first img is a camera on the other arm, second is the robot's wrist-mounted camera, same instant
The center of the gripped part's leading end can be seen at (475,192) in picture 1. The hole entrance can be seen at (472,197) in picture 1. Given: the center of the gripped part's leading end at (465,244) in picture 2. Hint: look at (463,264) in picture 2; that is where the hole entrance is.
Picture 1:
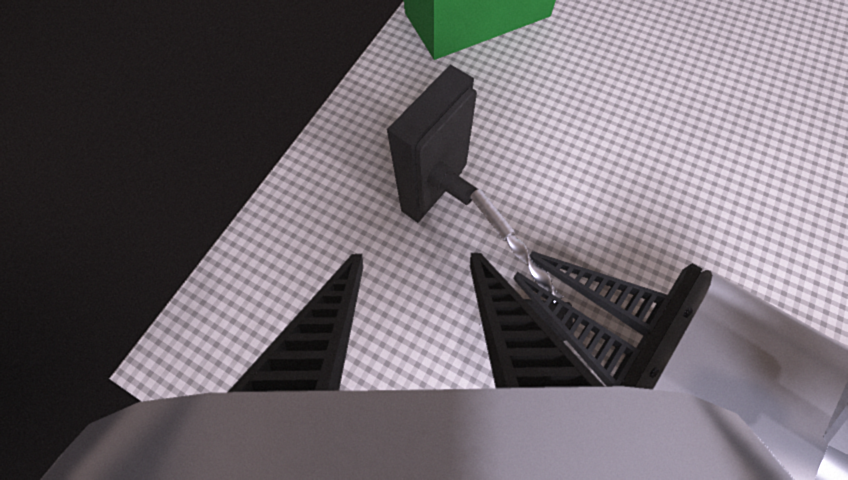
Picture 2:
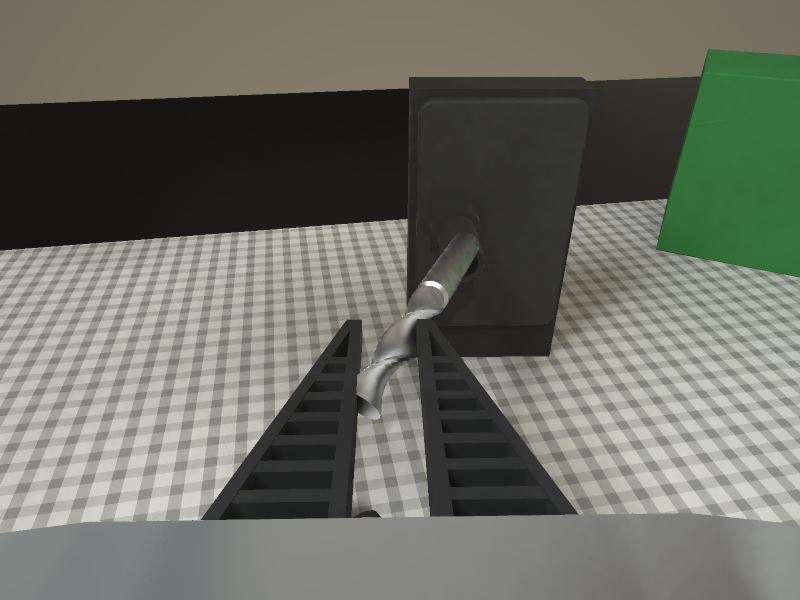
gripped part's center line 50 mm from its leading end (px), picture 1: (524,255)
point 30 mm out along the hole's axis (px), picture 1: (511,223)
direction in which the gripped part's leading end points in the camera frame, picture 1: [-0.51, -0.76, 0.40]
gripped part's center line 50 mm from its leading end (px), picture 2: (413,324)
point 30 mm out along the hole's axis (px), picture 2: (476,320)
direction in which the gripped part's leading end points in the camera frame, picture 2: [0.33, -0.44, 0.84]
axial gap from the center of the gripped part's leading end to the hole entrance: 1.3 mm
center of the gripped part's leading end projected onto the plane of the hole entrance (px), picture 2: (465,242)
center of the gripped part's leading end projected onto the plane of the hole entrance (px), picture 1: (473,191)
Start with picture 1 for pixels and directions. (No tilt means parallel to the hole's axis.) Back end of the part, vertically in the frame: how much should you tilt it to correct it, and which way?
16°, up
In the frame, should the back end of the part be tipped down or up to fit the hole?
up
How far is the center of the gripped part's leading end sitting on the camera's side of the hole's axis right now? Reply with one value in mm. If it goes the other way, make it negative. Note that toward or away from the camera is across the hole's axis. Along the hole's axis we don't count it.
+6.7
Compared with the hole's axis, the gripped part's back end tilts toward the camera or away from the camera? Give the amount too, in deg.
toward, 14°
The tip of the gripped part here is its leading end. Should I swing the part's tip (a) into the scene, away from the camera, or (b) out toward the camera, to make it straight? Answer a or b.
b
